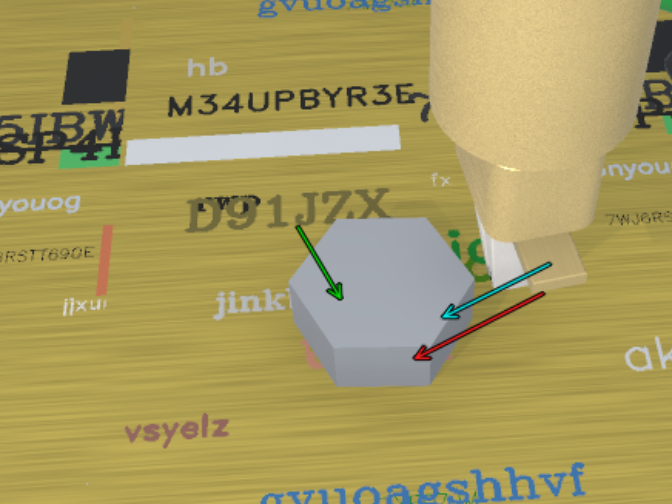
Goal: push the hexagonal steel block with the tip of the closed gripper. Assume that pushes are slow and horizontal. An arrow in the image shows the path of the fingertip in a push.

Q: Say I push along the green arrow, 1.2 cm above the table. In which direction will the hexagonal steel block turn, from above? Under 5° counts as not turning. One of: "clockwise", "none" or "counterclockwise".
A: counterclockwise
